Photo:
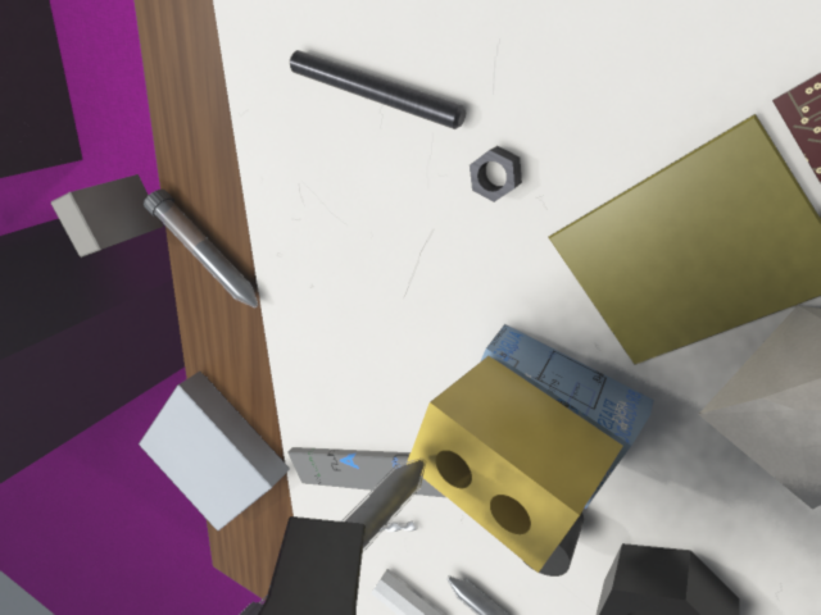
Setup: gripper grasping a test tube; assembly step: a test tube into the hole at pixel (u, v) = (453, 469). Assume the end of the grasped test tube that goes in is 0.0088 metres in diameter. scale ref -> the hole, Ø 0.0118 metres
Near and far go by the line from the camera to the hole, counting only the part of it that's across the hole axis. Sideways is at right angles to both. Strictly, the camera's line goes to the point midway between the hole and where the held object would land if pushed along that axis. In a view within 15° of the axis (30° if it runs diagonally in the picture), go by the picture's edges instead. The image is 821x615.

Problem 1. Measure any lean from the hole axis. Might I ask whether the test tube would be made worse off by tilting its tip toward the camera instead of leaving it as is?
No
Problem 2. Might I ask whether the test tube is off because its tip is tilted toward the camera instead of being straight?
No
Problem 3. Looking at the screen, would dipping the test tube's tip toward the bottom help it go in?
Yes
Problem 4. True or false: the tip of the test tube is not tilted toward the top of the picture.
False
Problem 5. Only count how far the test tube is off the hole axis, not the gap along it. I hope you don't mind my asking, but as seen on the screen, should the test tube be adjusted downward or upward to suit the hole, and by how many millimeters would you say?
Downward, 7.2 mm
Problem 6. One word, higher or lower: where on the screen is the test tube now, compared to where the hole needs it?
higher
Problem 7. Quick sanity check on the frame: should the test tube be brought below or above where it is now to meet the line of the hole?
Below
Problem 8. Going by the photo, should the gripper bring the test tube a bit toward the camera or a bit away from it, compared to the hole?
A bit toward the camera, 4.6 mm.
